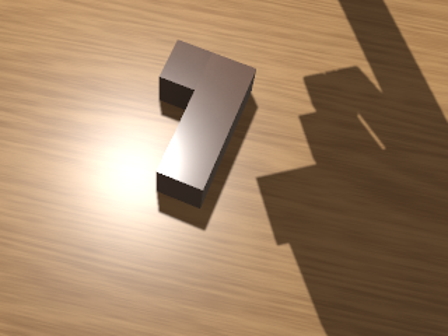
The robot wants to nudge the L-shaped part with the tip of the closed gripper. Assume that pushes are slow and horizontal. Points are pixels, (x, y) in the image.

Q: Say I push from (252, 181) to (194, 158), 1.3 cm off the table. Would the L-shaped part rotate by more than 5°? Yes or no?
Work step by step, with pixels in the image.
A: In the image, it goes mostly left.
The center of mass is at (201, 118).
The push's line passes below the center of mass.
Pushing left, below the center of mass, turns it clockwise.
Answer: Yes
